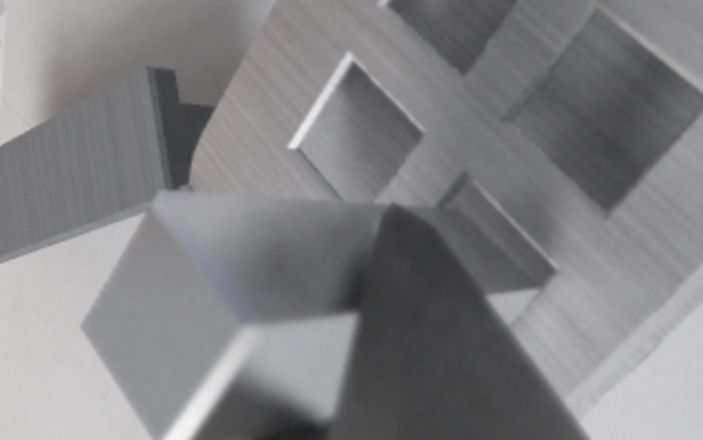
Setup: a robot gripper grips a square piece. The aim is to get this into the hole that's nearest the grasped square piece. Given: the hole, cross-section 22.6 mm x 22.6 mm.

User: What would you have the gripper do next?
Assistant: Swing the square piece's tail end 2° toward the bottom of the picture and 4° to the far side, pivoting on its leading end. Roll it 3° clockwise, as seen from its tail end. Move the square piece 3.6 mm toward the top of the picture. Then slide it straight in.

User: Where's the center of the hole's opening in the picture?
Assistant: [468, 268]

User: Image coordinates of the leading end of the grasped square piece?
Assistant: [466, 290]

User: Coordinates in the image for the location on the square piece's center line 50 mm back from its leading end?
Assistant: [275, 312]

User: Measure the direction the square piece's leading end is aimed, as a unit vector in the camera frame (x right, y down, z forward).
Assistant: [0.58, 0.02, 0.82]

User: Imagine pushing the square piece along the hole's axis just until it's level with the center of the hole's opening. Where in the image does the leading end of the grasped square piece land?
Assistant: [472, 289]
